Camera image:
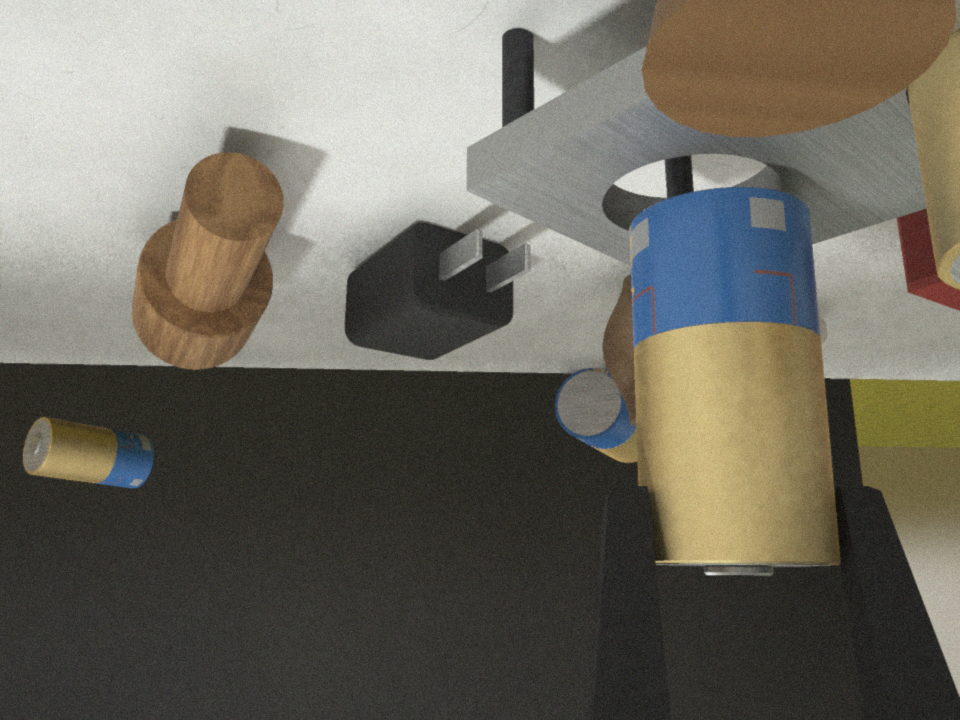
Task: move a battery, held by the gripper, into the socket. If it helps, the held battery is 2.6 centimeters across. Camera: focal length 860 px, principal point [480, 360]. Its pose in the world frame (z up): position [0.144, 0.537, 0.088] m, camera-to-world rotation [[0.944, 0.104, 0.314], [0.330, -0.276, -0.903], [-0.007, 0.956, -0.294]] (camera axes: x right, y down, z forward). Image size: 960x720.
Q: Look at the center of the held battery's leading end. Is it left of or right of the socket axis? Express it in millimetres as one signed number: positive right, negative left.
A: 3.6
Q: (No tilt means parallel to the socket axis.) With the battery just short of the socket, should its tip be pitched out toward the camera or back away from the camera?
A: Back away from the camera
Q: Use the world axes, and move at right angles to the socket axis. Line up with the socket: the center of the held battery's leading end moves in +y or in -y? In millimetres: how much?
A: -y, 0.9 mm
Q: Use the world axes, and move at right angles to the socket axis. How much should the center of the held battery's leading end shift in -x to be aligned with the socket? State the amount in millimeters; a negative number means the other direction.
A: 3.8
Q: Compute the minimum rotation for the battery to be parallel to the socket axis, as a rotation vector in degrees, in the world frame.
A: [-3, -1, 0]
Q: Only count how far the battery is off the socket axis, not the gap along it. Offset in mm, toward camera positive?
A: -1.4 mm
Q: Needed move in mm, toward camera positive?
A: 1.4 mm
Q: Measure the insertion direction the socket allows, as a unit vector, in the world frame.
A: [0.00, 0.00, -1.00]
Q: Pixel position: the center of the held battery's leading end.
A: [717, 222]
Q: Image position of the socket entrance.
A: [690, 199]
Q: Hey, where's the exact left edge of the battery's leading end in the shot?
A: [630, 230]
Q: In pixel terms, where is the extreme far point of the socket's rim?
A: [694, 236]
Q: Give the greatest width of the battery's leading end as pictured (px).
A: 181 px
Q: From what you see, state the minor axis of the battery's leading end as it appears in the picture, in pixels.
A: 66 px
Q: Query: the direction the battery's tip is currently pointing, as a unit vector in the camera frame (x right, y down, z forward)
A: [0.01, -0.97, 0.24]
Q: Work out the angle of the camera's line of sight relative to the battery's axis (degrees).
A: 67.7°
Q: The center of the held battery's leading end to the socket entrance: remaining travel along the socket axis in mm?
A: 3.6 mm
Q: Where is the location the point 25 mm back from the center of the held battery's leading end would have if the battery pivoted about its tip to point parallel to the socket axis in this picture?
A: [730, 383]
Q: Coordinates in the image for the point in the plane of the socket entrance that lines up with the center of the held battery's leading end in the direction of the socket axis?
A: [715, 201]
